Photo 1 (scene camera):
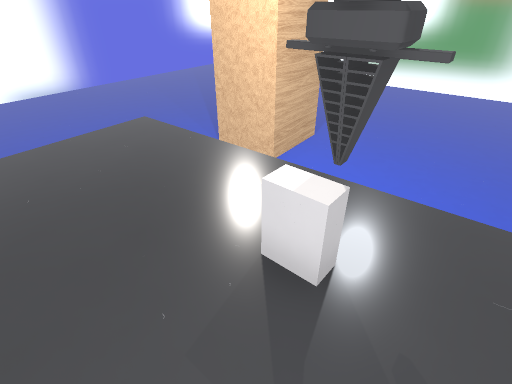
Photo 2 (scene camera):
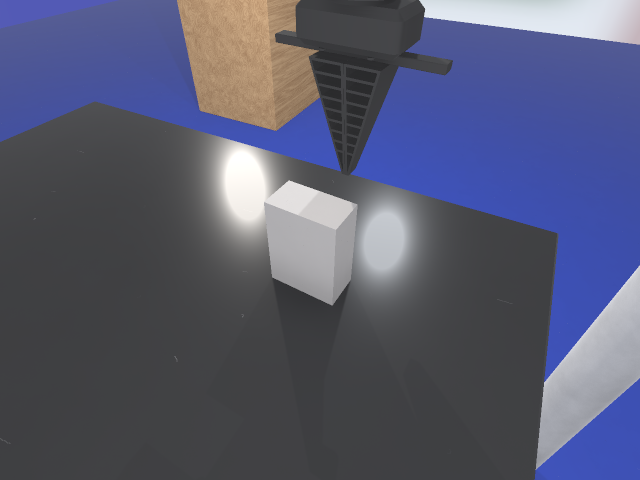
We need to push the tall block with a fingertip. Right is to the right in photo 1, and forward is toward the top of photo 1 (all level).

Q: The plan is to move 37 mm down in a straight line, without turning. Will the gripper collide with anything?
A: No.
